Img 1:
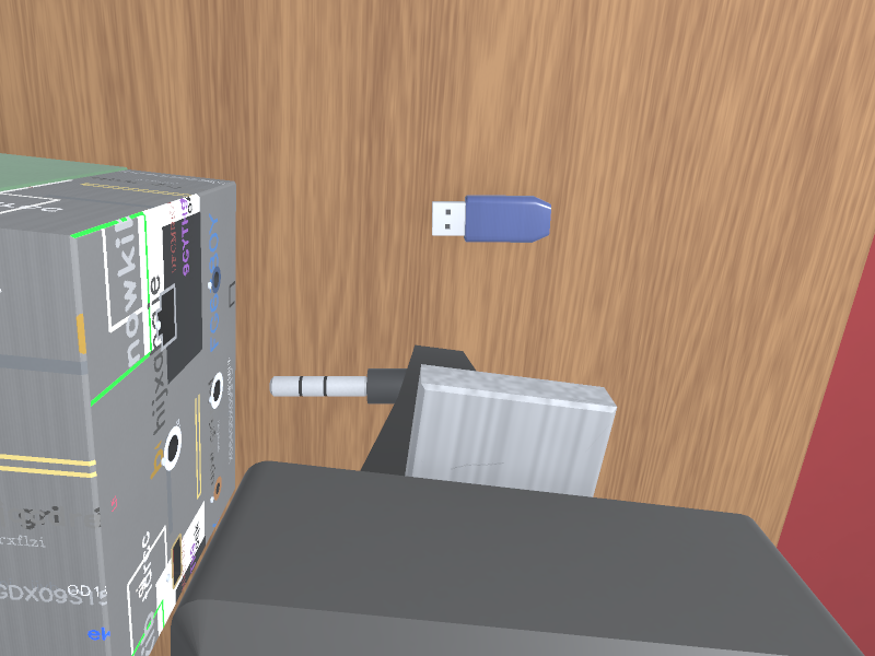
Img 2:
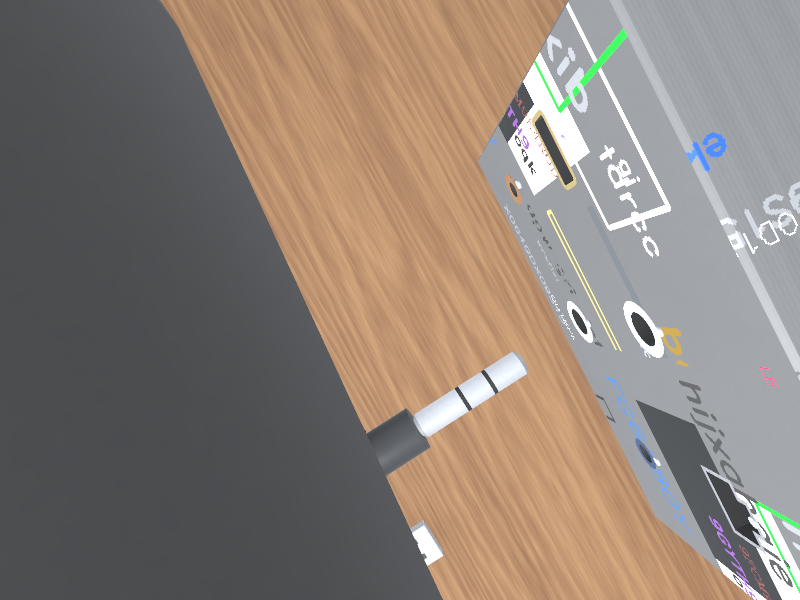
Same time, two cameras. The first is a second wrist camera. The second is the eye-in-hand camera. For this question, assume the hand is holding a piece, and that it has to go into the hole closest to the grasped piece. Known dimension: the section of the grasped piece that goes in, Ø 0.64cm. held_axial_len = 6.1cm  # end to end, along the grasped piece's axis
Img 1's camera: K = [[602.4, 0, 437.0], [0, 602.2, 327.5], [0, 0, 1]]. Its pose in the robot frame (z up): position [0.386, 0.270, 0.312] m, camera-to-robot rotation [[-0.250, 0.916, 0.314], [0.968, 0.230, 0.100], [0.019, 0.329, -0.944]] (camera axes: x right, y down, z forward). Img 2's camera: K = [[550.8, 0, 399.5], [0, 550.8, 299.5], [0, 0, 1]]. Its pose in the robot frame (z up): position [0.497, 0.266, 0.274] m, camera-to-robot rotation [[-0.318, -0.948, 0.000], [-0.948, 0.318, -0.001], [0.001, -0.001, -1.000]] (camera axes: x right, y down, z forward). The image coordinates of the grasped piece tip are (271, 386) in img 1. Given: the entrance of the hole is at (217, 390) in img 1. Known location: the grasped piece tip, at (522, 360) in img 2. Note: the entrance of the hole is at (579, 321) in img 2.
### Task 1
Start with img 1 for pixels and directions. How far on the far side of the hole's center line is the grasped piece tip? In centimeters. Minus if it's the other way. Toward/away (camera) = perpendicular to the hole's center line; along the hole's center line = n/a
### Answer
0.0

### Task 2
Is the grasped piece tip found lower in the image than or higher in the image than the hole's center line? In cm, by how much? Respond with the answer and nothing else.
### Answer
higher, 0.3 cm

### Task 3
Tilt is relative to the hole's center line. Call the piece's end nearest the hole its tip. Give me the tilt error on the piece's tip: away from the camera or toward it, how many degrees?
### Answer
Away from the camera, 3°

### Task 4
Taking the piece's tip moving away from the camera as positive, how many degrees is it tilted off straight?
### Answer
3°

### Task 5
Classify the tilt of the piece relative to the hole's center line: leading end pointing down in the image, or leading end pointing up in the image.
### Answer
down

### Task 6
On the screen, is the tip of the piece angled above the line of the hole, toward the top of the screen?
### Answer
No
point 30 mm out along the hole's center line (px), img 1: (314, 399)
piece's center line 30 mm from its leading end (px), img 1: (368, 386)
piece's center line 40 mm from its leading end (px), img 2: (383, 450)
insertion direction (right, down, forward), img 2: [0.89, -0.45, 0.00]
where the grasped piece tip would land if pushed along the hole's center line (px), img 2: (582, 330)
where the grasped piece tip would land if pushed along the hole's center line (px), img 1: (218, 381)

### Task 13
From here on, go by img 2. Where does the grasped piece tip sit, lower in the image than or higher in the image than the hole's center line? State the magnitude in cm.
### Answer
lower, 0.2 cm

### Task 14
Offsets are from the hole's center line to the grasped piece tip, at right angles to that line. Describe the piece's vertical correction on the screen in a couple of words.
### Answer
Move it up

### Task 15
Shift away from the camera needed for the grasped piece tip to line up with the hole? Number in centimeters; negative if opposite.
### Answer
-0.2

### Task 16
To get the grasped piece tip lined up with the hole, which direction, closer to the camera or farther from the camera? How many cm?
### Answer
closer, 0.2 cm
